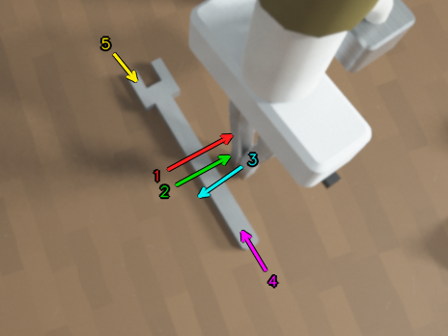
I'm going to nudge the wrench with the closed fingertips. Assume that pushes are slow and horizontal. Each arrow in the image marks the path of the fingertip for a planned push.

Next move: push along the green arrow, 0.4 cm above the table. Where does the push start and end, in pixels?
From (176, 184) to (228, 156)

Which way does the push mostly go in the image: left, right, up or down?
right

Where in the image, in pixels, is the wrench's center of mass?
(190, 146)

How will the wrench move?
It slides, and turns counterclockwise by about 25° (seen from above).
